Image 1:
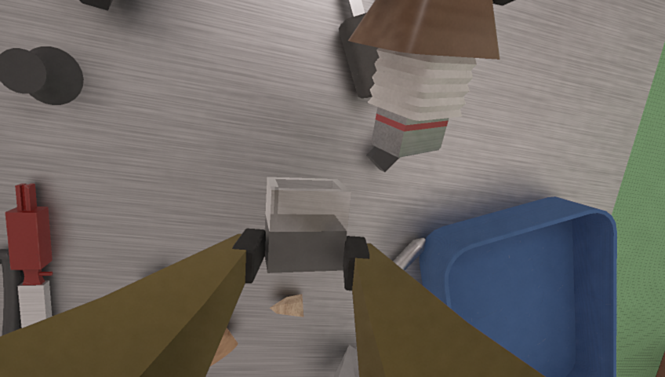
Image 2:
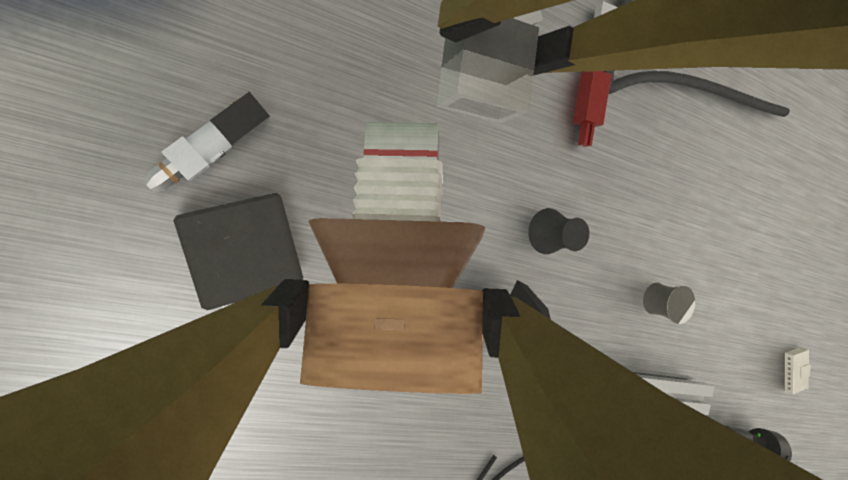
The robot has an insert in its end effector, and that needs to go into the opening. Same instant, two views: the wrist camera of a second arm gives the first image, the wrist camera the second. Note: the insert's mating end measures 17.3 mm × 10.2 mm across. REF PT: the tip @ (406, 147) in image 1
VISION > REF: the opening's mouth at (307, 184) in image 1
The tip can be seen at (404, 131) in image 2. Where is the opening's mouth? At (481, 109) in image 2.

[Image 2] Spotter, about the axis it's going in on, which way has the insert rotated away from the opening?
Counterclockwise
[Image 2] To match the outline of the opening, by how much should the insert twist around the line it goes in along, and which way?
Clockwise, 25°.
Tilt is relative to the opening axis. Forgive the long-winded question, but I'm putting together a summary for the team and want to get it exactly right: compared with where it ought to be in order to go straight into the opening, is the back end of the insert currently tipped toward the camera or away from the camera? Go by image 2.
Toward
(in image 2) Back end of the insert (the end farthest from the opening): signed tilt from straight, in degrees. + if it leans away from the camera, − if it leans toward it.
-11°
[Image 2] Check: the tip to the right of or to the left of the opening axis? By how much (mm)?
left, 19.5 mm
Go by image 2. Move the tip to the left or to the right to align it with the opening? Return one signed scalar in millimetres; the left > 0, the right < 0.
-19.5
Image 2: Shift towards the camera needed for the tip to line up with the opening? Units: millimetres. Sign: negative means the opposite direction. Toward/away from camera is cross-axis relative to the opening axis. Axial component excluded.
-17.8
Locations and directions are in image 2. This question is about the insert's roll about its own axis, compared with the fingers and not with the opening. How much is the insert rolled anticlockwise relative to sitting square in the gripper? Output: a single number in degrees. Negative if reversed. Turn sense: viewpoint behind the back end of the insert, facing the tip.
4
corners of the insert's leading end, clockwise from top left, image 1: (372, 144), (412, 139), (438, 150), (398, 157)
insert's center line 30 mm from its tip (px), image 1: (433, 28)
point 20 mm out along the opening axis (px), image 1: (312, 113)
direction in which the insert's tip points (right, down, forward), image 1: [-0.13, 0.89, 0.43]
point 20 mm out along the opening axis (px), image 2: (472, 178)
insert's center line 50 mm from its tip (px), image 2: (392, 337)
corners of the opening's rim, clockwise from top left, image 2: (446, 106), (461, 97), (517, 112), (498, 119)
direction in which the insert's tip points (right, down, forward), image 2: [0.04, -0.98, 0.20]
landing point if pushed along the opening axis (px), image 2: (411, 78)
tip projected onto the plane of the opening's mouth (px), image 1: (399, 194)
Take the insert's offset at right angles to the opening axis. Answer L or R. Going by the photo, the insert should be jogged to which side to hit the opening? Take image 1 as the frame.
L
